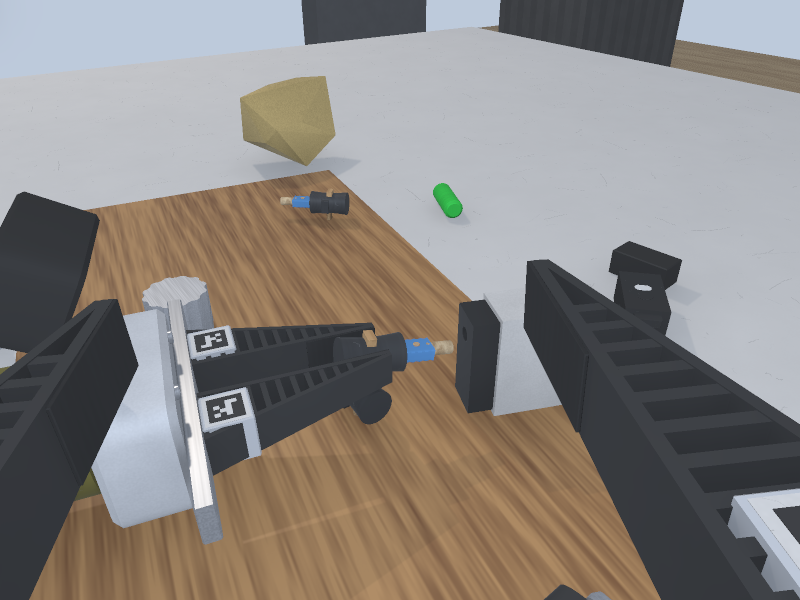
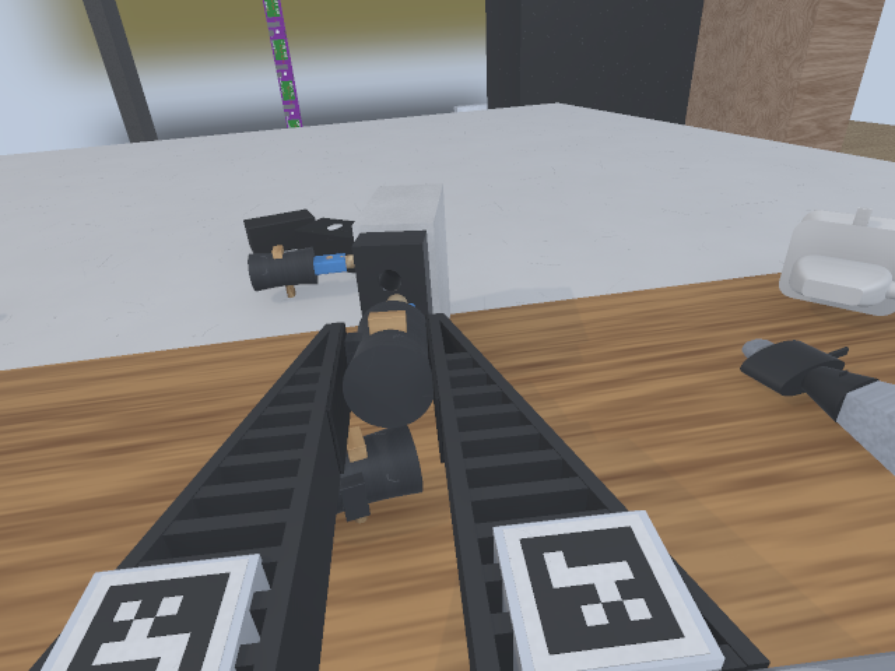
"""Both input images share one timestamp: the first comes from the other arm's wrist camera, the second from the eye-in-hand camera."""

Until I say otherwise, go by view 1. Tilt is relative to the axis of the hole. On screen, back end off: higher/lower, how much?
Higher, 2°
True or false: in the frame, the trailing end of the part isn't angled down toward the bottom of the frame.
True
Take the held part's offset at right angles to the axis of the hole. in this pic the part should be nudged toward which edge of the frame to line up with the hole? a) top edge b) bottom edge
a
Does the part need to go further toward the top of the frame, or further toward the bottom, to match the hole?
Further toward the top
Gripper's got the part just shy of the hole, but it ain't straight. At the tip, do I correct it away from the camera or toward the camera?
Toward
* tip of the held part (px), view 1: (450, 346)
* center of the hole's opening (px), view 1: (464, 333)
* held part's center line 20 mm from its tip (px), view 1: (406, 351)
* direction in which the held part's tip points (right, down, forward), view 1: [0.93, -0.06, 0.36]
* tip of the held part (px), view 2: (397, 304)
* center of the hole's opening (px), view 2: (390, 280)
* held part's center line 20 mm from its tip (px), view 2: (394, 330)
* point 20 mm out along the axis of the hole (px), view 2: (377, 314)
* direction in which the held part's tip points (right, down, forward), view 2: [-0.06, -0.36, 0.93]
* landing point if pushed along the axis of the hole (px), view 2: (400, 293)
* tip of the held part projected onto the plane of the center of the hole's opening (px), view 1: (466, 344)
